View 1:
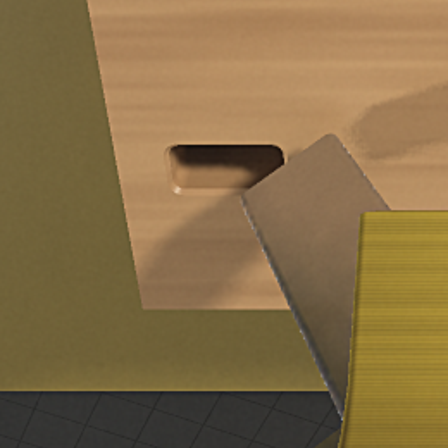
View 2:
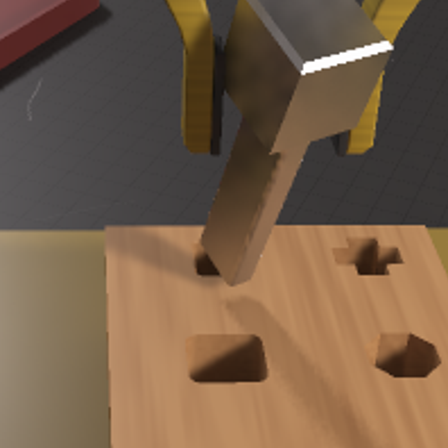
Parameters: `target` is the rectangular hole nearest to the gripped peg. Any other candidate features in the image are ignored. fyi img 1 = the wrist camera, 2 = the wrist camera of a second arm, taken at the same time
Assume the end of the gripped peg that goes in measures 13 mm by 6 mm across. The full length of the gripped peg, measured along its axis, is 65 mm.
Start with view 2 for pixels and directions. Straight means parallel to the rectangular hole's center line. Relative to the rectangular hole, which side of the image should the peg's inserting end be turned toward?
Right
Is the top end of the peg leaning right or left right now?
Right
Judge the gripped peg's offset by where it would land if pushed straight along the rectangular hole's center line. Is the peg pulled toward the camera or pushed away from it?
pulled
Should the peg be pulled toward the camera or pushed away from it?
pushed
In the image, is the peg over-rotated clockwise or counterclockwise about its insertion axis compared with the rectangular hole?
counterclockwise
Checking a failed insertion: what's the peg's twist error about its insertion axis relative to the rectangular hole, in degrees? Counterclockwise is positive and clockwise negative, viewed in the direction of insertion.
28.3°
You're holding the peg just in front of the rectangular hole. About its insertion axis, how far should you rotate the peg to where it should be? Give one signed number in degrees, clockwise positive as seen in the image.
+28.3°
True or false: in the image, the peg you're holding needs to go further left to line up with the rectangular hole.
True
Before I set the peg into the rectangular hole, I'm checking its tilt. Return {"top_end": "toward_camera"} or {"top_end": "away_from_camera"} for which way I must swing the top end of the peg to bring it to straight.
{"top_end": "away_from_camera"}
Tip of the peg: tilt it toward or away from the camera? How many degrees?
Toward, 20.2°
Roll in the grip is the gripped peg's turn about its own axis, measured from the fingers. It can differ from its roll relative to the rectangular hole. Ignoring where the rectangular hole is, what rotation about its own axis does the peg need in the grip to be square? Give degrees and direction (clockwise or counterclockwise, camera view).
26.7° clockwise
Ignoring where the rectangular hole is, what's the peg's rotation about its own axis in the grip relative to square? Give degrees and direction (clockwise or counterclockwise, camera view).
26.7° counterclockwise
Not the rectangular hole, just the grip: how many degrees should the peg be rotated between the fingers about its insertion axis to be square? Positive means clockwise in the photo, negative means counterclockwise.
26.7°
